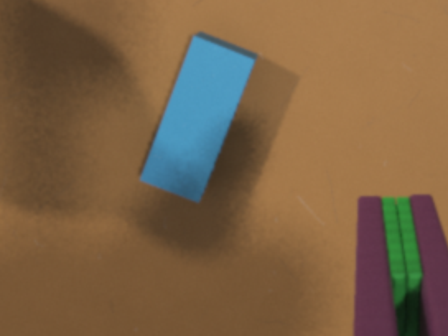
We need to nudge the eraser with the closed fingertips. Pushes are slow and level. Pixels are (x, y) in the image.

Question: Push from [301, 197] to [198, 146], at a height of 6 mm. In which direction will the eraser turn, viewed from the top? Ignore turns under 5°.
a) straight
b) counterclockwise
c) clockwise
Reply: c

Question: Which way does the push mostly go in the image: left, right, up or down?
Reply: left
